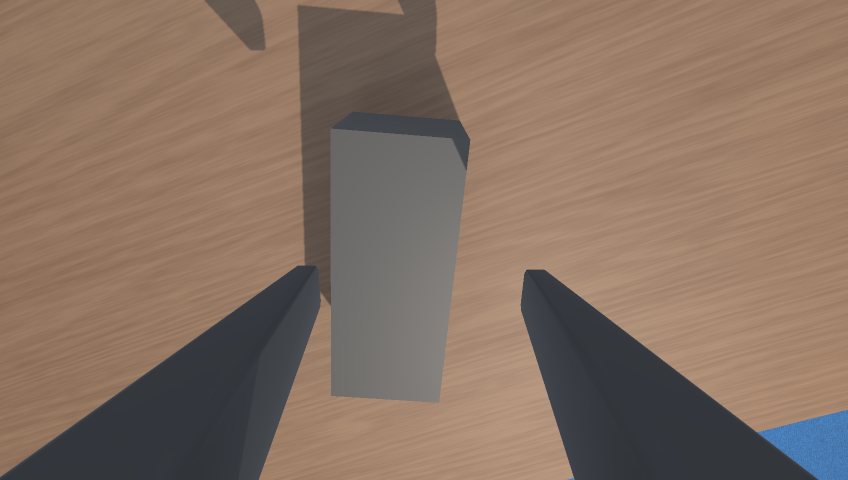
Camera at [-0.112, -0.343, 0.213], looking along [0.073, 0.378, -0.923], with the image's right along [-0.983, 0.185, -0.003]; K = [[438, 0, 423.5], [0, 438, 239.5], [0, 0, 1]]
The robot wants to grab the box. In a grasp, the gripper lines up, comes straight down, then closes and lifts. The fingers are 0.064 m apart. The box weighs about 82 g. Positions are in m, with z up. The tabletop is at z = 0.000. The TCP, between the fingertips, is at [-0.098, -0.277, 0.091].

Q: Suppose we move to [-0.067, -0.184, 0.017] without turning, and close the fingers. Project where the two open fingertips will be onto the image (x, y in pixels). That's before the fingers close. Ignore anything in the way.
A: [340, 376] and [455, 377]

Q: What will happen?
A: The fingers miss it, and close on air.
